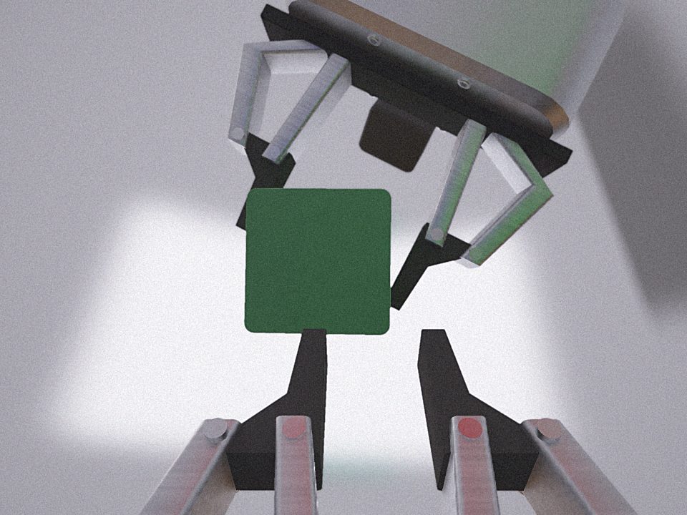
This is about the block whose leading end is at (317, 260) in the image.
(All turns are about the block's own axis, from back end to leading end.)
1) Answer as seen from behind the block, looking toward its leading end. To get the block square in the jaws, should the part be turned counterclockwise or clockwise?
counterclockwise
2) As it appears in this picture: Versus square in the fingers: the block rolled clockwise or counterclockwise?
counterclockwise
